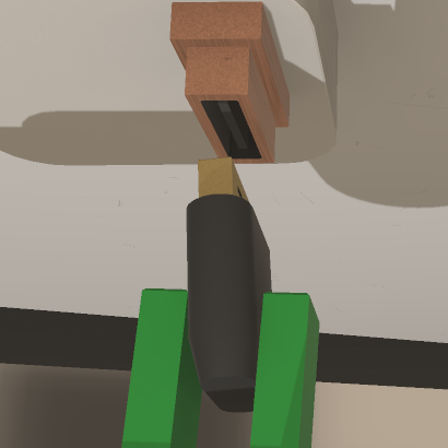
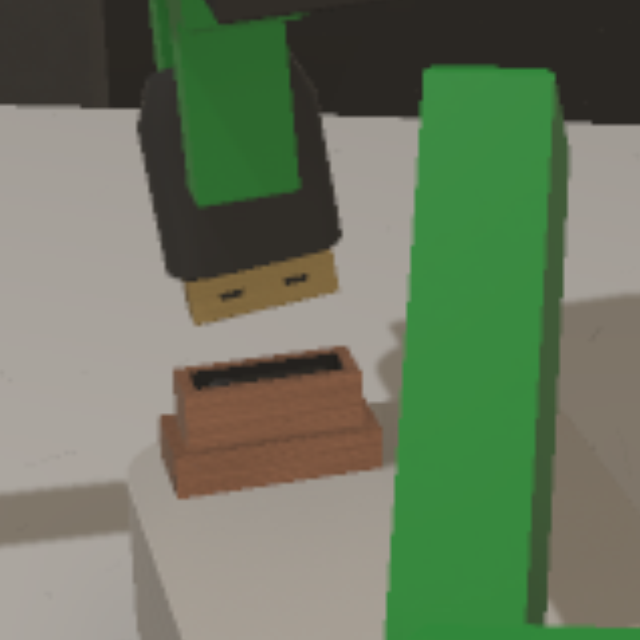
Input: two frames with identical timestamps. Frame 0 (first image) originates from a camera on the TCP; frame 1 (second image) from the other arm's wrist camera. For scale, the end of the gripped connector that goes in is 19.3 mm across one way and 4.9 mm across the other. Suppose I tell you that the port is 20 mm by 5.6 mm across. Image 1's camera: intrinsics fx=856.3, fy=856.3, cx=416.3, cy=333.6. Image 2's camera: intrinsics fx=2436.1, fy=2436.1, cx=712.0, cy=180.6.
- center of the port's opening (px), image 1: (233, 131)
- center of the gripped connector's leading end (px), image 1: (228, 190)
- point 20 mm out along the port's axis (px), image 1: (228, 253)
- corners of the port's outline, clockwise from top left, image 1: (199, 100), (237, 100), (262, 158), (229, 159)
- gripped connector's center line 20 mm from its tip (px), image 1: (233, 310)
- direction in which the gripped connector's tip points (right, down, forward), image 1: [-0.11, -0.94, 0.34]
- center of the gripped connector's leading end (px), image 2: (264, 304)
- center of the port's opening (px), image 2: (267, 370)
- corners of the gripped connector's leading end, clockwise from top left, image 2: (189, 315), (332, 281), (340, 292), (195, 327)
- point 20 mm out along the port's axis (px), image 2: (261, 232)
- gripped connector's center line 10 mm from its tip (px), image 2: (251, 233)
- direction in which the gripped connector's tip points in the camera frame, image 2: [0.12, 0.94, 0.31]
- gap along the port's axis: 10 mm
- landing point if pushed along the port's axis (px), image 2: (267, 371)
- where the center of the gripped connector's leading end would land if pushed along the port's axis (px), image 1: (231, 131)
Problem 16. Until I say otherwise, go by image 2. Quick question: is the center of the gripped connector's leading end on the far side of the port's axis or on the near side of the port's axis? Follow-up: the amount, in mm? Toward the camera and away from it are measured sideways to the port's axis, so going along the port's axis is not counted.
0 mm
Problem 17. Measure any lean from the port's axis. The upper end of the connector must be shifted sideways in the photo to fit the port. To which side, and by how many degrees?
Right, 8°
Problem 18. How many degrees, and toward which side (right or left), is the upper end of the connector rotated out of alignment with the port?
8° to the left
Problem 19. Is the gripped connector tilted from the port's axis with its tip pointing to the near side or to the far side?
near side
